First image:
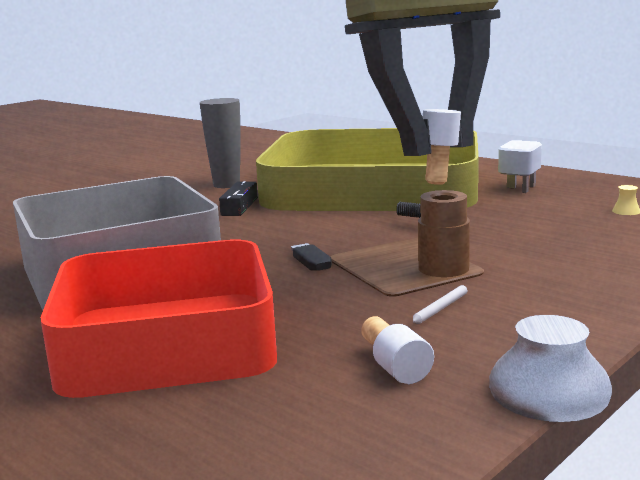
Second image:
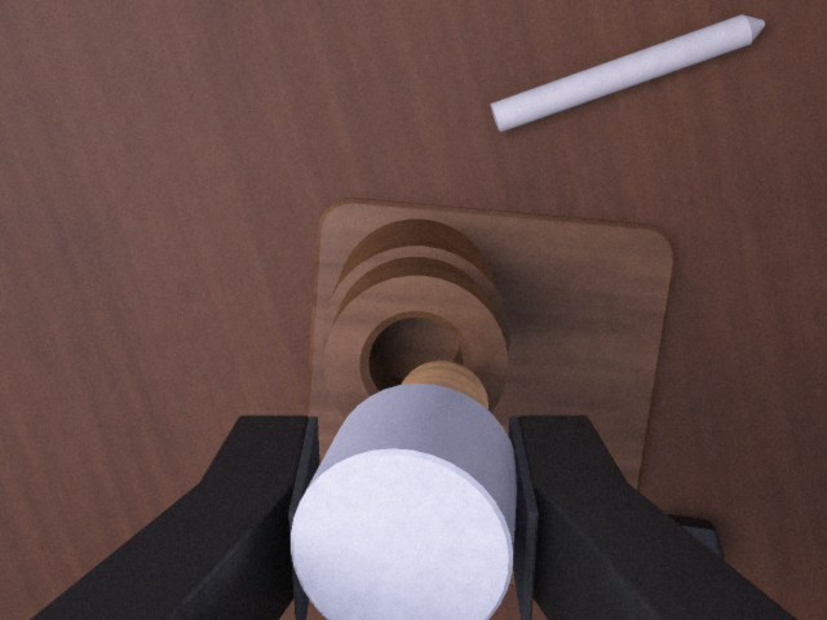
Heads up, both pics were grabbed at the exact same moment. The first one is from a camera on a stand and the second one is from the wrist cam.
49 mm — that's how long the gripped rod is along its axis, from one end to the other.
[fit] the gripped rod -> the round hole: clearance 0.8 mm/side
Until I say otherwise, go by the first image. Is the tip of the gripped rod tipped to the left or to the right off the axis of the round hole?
Left

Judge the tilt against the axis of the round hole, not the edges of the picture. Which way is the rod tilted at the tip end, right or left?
Left

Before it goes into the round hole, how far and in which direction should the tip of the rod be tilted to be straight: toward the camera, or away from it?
6° away from the camera
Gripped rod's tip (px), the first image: (435,183)
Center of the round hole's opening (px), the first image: (443,196)
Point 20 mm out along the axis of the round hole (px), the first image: (443,167)
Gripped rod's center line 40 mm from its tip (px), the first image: (440,123)
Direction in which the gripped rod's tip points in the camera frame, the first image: [-0.05, 0.97, 0.23]
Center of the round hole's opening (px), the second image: (415,365)
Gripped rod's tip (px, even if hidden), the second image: (443,400)
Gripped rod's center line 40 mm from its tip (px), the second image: (410,517)
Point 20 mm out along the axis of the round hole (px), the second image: (415,405)
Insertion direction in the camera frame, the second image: [0.00, -0.24, 0.97]
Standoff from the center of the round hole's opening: 9.3 mm
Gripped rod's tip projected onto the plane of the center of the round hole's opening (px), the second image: (442,381)
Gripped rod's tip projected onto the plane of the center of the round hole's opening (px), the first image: (435,196)

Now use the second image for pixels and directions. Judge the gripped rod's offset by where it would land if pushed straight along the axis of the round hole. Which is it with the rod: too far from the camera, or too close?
Too far from the camera, 3.1 mm.
